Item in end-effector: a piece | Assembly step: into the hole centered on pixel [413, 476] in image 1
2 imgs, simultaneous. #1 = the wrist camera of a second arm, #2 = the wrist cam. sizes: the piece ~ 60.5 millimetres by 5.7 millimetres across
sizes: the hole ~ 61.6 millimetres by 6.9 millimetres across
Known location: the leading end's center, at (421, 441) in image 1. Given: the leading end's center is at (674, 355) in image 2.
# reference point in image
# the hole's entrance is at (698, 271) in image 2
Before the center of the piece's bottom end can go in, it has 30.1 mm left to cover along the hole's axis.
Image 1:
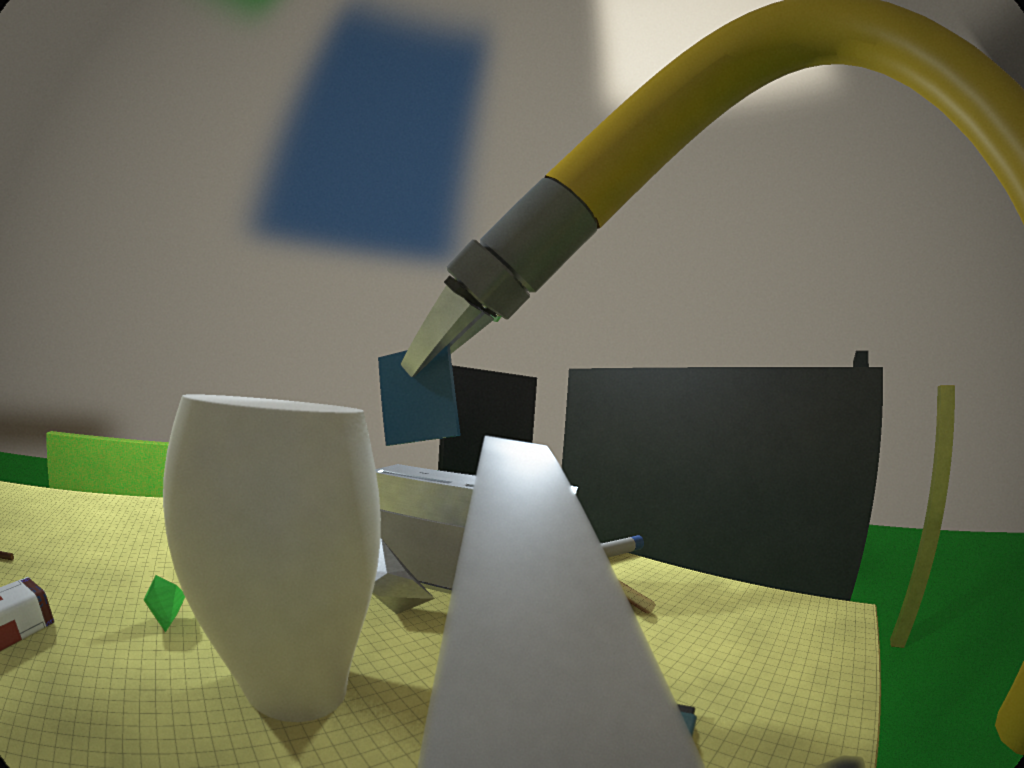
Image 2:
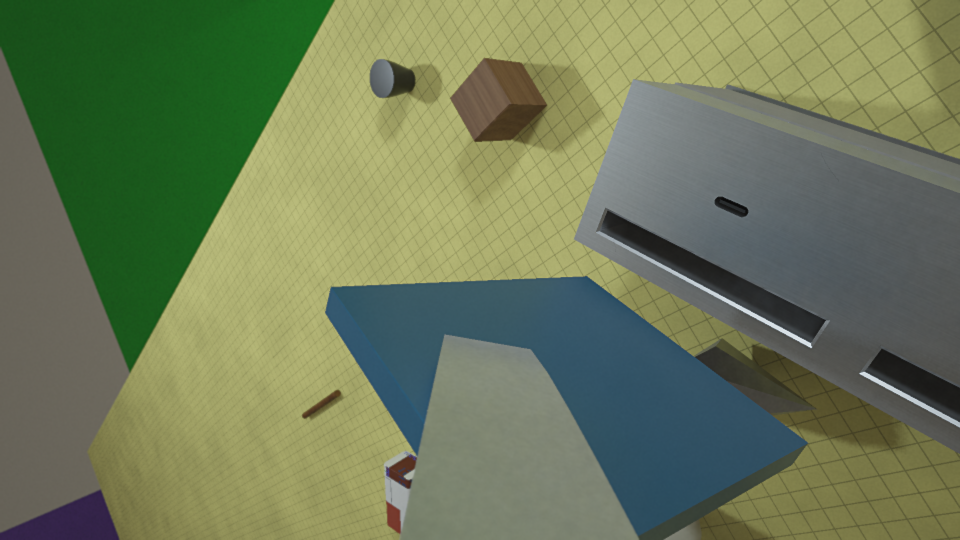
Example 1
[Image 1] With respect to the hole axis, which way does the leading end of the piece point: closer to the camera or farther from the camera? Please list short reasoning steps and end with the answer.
If it were straight, the piece would be seen about 84° from end-on
It's seen about 94° from end-on
Its back end leans 94 - 84 = 10° farther from the camera, so its leading end points closer to the camera
=> closer
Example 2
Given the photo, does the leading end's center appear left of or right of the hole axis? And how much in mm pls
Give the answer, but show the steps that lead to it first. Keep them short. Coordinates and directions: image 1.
Leading end at (421, 441), hole at (413, 476)
Gap along the axis ≈ 30.1 mm
Pushed straight in, it lands at (419, 480)
Its miss has a component of 6.0 px right
Scale that way ≈ 1.3 px/mm
Offset = 6.0 / 1.3 = 4.6 mm
=> 4.6 mm right
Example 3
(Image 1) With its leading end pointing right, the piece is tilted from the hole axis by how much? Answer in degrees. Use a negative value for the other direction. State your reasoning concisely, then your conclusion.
Leading end at (421, 441)
30 mm back along its center line: (417, 401)
If it were straight, that would be at (424, 400)
The difference has a component of 7.2 px left
At about 1.33 px/mm, that's 7.2 / 1.33 = 5.4 mm
Its back end leans asin(5.4 / 30) = 10° that way, so its leading end points right
=> 10
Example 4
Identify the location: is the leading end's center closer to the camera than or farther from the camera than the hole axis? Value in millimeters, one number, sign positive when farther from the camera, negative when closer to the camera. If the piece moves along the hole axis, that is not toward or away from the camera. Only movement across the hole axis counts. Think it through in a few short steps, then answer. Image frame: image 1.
Image 1: leading end at (421, 441), hole at (413, 476)
Image 2: leading end at (674, 355), hole at (698, 271)
Let g be the gap along the axis, d the offset away from image 1's camera, and s the offset to the right in image 1
s ≈ 4.6 mm
In image 1 it looks 26.8 mm out along the axis: 0.98 g + 0.2 d = 26.8
In image 2 it looks 13.4 mm across the axis (down is positive): -0.84 d + 0.54 s = 13.4
Solving: g = 30.0 mm, d = -13.0 mm
=> -13.0
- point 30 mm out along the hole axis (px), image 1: (415, 438)
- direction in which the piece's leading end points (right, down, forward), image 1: [0.14, 0.97, -0.18]
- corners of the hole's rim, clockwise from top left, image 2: (606, 210), (825, 321), (810, 344), (598, 231)
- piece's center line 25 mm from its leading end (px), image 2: (603, 370)
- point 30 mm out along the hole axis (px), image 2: (652, 298)
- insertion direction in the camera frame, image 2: [0.65, -0.20, 0.73]
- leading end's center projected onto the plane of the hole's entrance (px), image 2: (717, 319)
